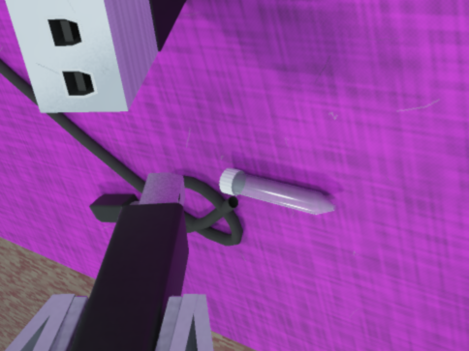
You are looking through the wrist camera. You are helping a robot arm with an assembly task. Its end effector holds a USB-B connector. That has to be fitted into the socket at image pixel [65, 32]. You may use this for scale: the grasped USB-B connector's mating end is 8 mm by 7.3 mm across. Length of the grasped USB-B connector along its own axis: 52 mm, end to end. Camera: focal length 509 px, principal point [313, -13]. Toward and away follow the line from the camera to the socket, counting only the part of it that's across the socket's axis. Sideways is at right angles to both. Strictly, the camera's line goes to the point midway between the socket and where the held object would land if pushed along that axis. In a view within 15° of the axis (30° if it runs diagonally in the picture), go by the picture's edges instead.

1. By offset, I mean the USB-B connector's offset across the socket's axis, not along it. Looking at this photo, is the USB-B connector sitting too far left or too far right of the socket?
It's sitting too far right.

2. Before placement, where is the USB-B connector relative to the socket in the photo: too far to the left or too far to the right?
It's too far to the right.

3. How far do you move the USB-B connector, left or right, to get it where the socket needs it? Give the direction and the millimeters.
38.9 mm left

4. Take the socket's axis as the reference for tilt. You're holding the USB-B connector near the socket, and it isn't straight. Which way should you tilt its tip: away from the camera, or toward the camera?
toward

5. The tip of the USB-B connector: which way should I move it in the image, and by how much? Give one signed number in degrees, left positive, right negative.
-2°
